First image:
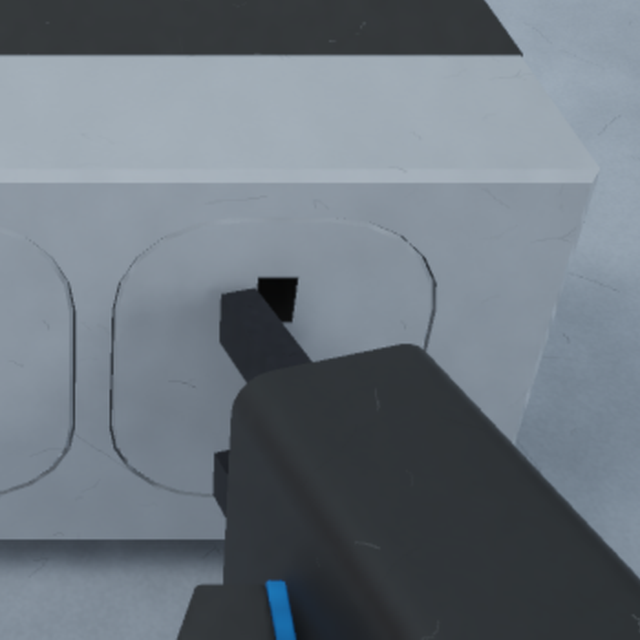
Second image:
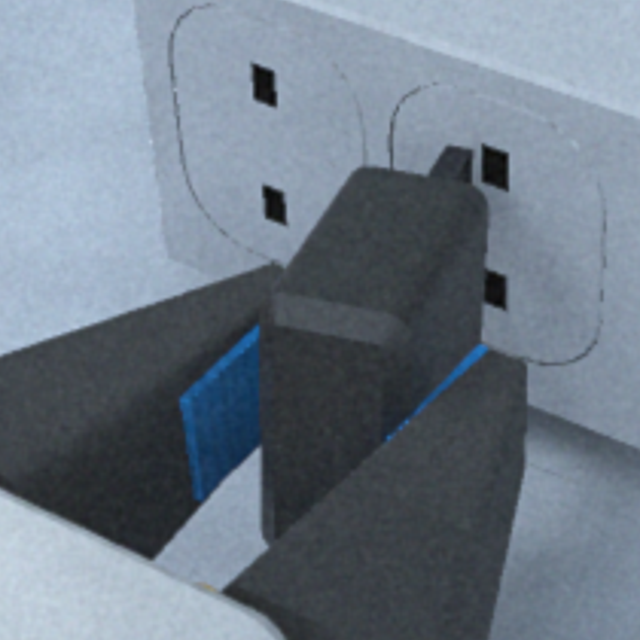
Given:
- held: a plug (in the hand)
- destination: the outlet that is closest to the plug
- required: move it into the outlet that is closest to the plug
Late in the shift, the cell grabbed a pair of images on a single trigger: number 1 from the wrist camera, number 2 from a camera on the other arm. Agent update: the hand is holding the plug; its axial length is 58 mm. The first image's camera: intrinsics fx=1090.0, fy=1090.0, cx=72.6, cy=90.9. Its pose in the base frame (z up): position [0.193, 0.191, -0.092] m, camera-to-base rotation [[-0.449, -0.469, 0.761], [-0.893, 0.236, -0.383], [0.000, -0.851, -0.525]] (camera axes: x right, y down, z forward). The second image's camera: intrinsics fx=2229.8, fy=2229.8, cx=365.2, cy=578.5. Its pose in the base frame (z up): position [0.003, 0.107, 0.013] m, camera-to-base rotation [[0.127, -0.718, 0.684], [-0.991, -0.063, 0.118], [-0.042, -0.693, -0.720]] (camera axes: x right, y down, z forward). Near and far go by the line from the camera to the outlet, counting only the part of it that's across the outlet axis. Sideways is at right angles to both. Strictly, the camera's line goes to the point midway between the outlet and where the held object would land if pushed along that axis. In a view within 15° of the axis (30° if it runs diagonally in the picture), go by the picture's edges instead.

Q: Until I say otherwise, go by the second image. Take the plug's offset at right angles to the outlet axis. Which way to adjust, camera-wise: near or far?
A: Near.

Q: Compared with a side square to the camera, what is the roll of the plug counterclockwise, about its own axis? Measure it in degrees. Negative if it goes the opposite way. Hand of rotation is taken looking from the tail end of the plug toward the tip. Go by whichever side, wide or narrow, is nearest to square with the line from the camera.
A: 24

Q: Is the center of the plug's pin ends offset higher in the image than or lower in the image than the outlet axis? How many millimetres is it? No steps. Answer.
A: higher, 3.7 mm

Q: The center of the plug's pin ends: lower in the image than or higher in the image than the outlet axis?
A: higher

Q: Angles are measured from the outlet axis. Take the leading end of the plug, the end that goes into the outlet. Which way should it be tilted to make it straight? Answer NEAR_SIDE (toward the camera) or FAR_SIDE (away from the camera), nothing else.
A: NEAR_SIDE

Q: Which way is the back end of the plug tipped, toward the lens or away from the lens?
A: Toward the lens
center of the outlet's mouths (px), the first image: [266, 370]
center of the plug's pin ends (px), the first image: [231, 392]
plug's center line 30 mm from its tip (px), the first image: [365, 601]
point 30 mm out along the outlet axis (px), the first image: [314, 609]
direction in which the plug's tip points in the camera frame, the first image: [-0.27, -0.38, 0.88]
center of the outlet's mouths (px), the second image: [495, 230]
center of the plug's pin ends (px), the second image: [456, 232]
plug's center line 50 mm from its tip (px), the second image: [347, 417]
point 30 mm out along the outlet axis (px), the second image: [380, 344]
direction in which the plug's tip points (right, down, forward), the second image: [0.31, -0.59, 0.74]
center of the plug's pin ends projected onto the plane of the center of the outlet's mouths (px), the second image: [468, 220]
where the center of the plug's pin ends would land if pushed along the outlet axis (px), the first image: [227, 371]

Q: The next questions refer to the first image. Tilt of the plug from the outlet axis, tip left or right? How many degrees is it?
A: left, 17 degrees

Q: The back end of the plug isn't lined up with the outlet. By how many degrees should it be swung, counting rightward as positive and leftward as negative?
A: -17°
